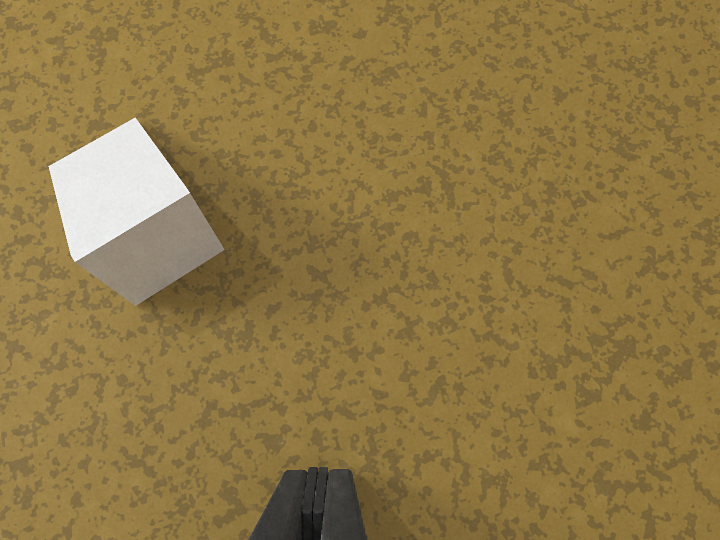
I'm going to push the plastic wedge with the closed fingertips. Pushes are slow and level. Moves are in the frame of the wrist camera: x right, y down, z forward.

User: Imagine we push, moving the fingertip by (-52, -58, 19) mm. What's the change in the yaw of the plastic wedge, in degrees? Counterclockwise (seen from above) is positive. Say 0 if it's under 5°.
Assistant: -21
